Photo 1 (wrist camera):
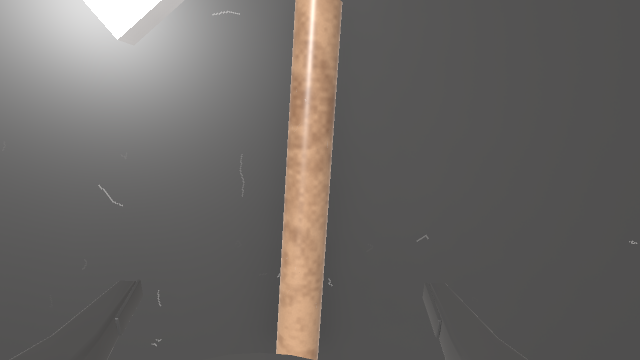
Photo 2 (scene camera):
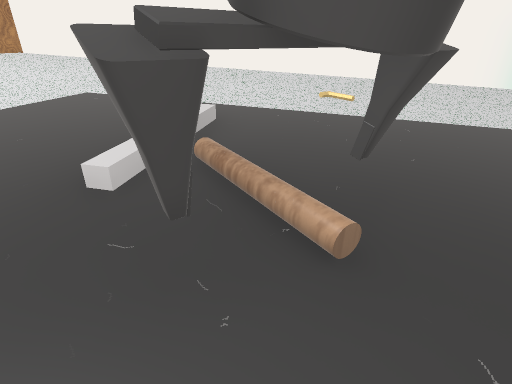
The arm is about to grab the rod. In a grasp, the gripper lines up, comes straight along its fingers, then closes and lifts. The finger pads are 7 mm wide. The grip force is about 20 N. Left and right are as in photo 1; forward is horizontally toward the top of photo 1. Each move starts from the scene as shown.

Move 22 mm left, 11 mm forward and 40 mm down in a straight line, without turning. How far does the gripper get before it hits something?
About 30 mm

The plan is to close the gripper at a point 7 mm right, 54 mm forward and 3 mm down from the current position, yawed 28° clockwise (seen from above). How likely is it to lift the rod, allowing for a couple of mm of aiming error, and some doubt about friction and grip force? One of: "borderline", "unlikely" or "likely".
unlikely

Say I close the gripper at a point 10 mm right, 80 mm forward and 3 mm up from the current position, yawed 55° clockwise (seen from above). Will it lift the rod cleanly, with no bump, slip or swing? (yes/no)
no
